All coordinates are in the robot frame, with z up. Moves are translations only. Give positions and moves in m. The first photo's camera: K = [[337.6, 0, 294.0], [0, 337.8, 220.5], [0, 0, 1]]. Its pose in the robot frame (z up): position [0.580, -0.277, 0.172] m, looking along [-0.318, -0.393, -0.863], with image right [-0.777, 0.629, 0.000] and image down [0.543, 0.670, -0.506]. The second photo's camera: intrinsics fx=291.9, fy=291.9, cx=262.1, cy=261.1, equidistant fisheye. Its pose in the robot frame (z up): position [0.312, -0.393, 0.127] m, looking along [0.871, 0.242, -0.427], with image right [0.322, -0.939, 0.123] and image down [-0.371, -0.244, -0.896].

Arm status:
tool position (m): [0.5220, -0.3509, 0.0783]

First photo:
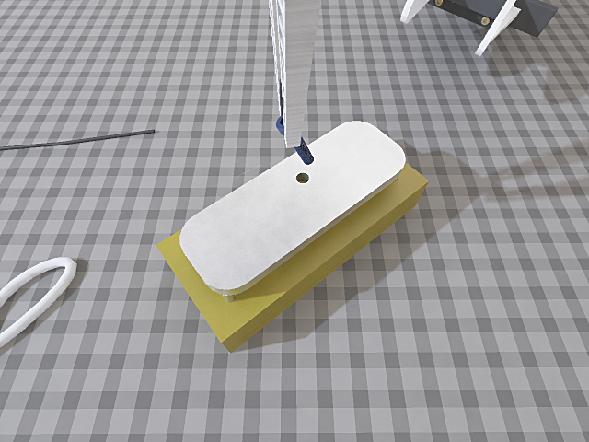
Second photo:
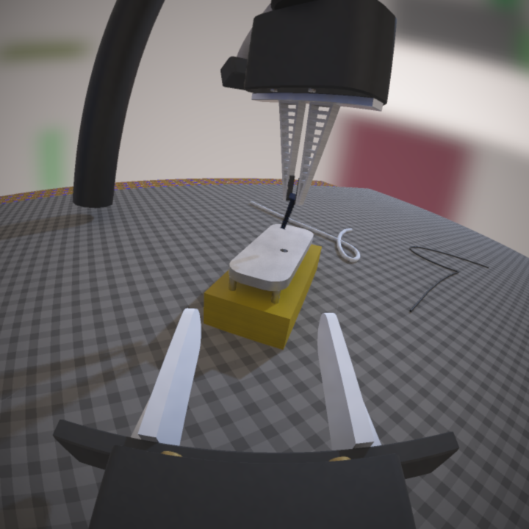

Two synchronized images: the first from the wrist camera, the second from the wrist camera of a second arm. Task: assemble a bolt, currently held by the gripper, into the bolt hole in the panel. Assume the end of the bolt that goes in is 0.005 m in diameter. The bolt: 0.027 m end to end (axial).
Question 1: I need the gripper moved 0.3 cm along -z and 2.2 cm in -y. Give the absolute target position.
[0.5220, -0.3729, 0.0753]
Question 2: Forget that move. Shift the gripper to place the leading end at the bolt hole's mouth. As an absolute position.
[0.5218, -0.3548, 0.0616]
